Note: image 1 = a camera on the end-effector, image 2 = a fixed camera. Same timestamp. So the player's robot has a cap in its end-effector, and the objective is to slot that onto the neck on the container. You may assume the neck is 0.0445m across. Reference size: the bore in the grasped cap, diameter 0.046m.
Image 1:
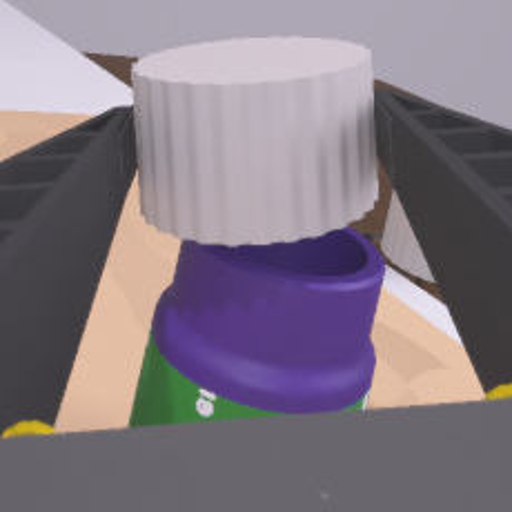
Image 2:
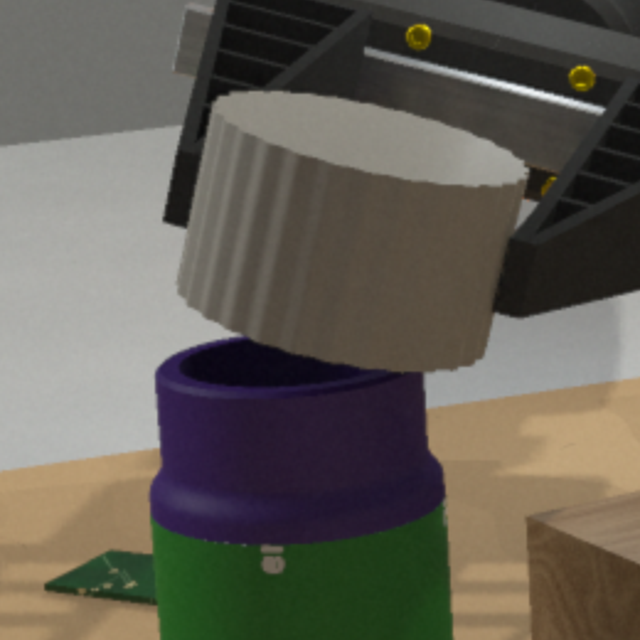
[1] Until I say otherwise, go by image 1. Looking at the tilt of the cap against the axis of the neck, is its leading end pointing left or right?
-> right

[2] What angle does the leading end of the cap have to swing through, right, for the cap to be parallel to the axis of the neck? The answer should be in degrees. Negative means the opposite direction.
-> -16

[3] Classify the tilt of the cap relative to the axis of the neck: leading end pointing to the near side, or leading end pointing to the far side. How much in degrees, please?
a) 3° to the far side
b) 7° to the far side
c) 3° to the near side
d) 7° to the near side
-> a

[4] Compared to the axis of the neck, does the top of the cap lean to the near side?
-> yes

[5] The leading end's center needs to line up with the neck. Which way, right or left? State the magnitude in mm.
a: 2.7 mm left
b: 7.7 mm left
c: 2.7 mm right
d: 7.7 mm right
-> d

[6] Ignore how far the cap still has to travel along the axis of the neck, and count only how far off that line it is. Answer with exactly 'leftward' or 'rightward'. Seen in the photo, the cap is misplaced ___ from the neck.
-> leftward
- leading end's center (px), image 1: (259, 196)
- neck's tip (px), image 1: (286, 236)
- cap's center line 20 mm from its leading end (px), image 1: (254, 105)
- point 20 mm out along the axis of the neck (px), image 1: (307, 147)
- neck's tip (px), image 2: (288, 359)
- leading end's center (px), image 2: (331, 316)
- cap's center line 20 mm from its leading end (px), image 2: (357, 200)
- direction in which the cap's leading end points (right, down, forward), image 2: [-0.20, 0.93, 0.31]
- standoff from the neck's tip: 7.3 mm
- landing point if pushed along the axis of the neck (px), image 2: (333, 359)
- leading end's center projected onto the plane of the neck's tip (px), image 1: (252, 228)

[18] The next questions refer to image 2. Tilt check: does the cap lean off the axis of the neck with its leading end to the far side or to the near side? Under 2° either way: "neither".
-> far side
